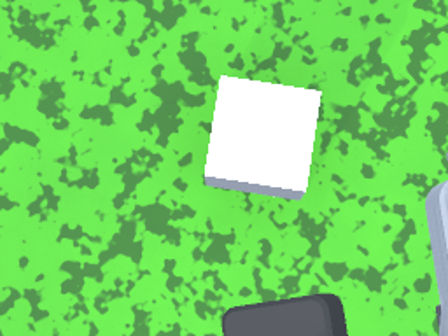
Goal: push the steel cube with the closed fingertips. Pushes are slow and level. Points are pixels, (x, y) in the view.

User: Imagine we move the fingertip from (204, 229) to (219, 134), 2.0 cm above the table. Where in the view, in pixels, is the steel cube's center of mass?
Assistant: (261, 140)

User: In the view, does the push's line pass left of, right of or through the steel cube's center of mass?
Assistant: Left of it

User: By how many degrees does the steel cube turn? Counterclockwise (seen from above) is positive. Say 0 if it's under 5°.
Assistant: -54
